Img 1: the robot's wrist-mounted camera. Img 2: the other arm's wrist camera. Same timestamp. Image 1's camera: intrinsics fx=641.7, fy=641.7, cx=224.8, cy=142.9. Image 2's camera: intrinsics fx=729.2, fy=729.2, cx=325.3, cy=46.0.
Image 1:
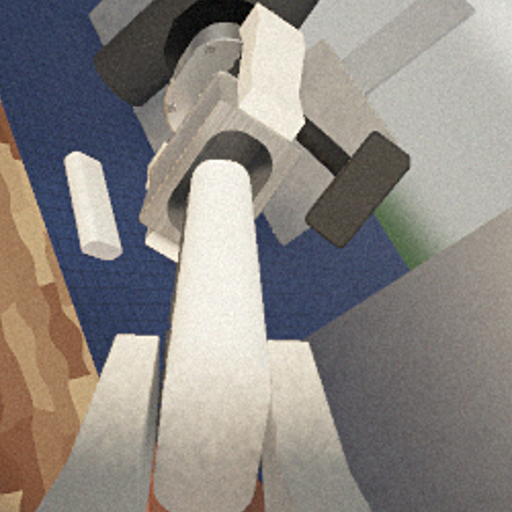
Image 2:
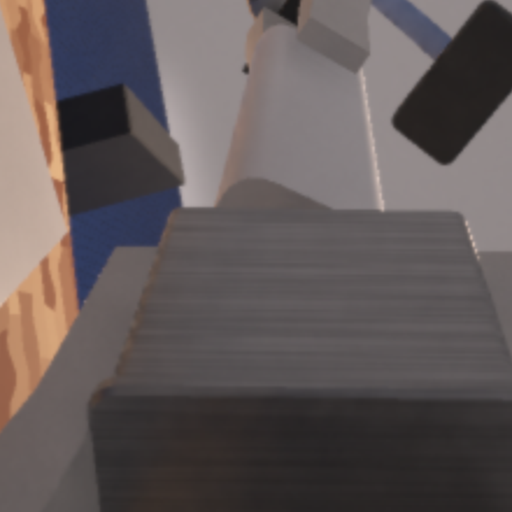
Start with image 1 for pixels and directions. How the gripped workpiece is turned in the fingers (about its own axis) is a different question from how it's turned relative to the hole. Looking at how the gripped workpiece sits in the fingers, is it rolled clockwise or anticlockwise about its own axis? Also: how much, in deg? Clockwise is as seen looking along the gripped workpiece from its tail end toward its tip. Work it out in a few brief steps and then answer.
Across its tip, its midline runs from (188, 210) to (245, 216)
Square in the fingers, that would run from (188, 212) to (245, 214)
So it's rolled about 4° clockwise
=> 4° clockwise
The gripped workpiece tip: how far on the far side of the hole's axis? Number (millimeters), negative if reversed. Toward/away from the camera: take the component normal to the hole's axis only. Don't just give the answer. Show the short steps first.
Image 1: tip at (216, 213), hole at (219, 187)
Image 2: tip at (301, 239), hole at (316, 289)
Let g be the gap along the axis, d the offset away from image 1's camera, and s the offset to the right in image 1
s ≈ -0.5 mm
In image 1 it looks 7.4 mm out along the axis: 0.37 g + 0.93 d = 7.4
In image 2 it looks 8.4 mm out along the axis: 0.61 g + 0.43 d + 0.67 s = 8.4
Solving: g = 12.1 mm, d = 3.1 mm
=> 3.1
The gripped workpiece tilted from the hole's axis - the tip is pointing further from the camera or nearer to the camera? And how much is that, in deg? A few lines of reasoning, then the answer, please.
Tip at (216, 213)
50 mm back along its center line: (214, 307)
If it were straight, that would be at (214, 307)
The difference has a component of 0.0 px nearer to the camera
At about 4.02 px/mm, that's 0.0 / 4.02 = 0.0 mm
Its tail end leans asin(0.0 / 50) = 0° that way
=> 0°
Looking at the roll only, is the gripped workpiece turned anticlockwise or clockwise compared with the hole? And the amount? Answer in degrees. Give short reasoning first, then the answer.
Across its tip, its midline runs from (188, 210) to (245, 216)
Matched to the hole, that would run from (192, 198) to (240, 227)
So it's rolled about 27° anticlockwise
=> 27° anticlockwise
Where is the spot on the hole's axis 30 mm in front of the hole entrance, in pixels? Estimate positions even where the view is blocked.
(218, 230)
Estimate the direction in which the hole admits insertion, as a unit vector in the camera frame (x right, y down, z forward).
[0.00, -0.31, 0.95]
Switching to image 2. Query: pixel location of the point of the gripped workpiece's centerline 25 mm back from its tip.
(303, 171)
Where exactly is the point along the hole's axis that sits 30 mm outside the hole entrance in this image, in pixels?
(317, 194)
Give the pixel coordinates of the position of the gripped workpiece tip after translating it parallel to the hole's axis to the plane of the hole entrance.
(299, 282)
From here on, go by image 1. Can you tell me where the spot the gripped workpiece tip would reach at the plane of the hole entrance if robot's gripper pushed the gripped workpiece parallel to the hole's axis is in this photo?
(217, 197)
